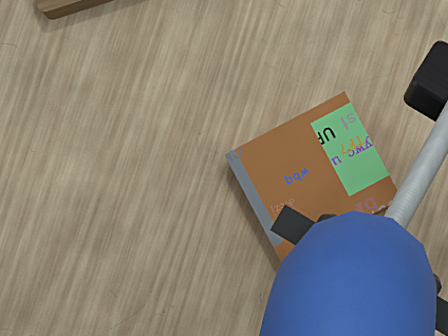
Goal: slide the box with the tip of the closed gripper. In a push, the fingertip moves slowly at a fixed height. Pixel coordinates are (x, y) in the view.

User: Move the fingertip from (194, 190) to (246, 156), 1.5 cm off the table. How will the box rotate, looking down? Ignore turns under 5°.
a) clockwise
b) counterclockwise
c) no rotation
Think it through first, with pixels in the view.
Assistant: In the view, it goes mostly right.
The center of mass is at (313, 178).
The push's line passes above the center of mass.
Pushing right, above the center of mass, turns it clockwise.
Answer: a
